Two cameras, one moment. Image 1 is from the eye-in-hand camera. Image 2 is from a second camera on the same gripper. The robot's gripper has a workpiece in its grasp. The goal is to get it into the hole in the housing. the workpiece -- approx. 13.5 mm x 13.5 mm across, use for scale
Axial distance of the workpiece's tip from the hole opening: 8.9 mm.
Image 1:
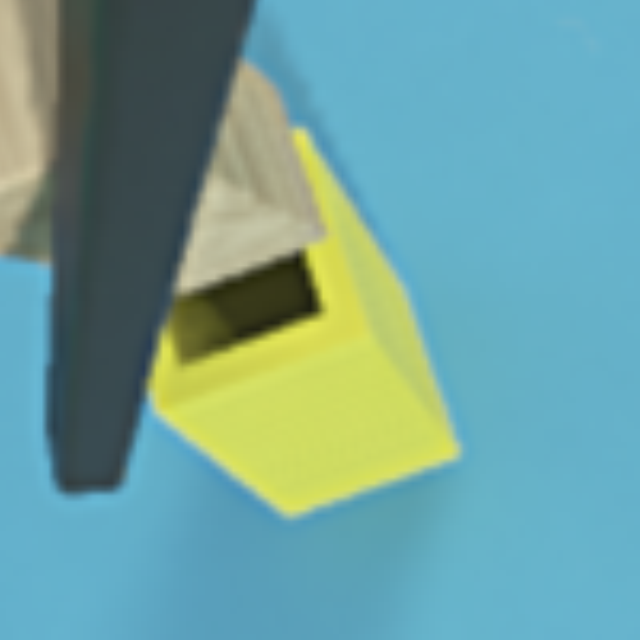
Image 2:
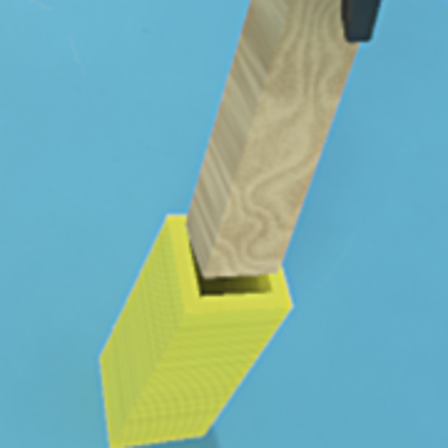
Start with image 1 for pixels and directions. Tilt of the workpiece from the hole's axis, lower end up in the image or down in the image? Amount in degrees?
14° up
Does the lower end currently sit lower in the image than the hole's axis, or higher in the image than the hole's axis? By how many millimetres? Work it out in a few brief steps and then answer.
Lower end at (231, 192), hole at (229, 270)
Gap along the axis ≈ 8.9 mm
Pushed straight in, it lands at (255, 222)
Its miss has a component of 45.7 px up in the image
Scale that way ≈ 10.57 px/mm
Offset = 45.7 / 10.57 = 4.3 mm
=> 4.3 mm higher
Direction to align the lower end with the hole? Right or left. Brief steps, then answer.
Lower end at (231, 192), hole at (229, 270)
Gap along the axis ≈ 8.9 mm
Pushed straight in, it lands at (255, 222)
Its miss has a component of 26.7 px right
Scale that way ≈ 10.72 px/mm
Offset = 26.7 / 10.72 = 2.5 mm
=> Left
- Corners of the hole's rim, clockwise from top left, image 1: (135, 228), (279, 171), (326, 314), (178, 369)
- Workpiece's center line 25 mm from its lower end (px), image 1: (181, 166)
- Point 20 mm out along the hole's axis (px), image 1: (169, 202)
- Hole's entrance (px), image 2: (229, 260)
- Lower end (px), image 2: (230, 250)
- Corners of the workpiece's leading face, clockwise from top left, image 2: (184, 226), (254, 224), (277, 274), (203, 279)
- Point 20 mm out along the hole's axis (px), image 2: (266, 196)
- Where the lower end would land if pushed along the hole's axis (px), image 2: (214, 277)
